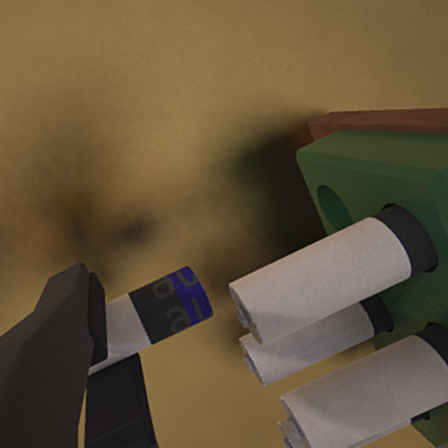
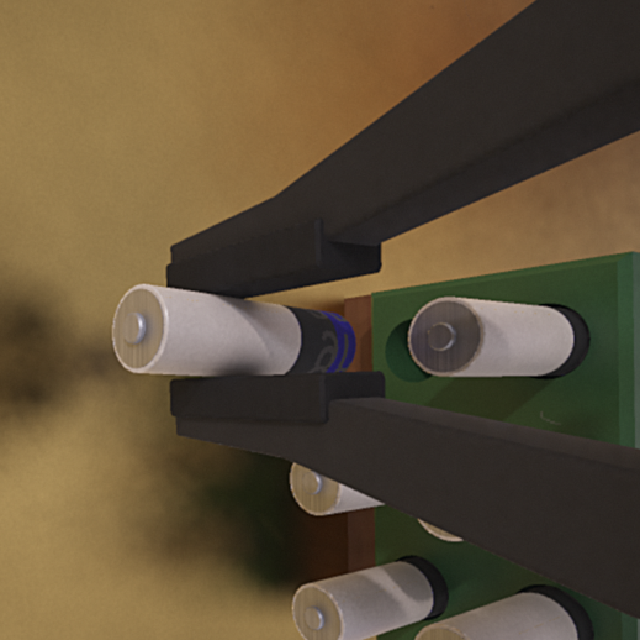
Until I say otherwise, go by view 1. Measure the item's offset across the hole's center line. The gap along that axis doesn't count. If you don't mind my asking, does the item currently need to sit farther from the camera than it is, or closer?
farther

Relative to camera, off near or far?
Near

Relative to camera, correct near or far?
Far

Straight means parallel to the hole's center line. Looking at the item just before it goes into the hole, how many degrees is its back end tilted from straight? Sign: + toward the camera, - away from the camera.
+5°

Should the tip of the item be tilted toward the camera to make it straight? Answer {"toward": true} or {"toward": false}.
{"toward": true}

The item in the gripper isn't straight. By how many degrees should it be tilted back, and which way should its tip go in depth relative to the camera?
5°, tip toward the camera

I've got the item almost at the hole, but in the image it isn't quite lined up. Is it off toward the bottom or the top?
bottom

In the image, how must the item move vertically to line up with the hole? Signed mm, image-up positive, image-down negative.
+3.4 mm

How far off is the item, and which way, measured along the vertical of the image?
3.4 mm toward the bottom
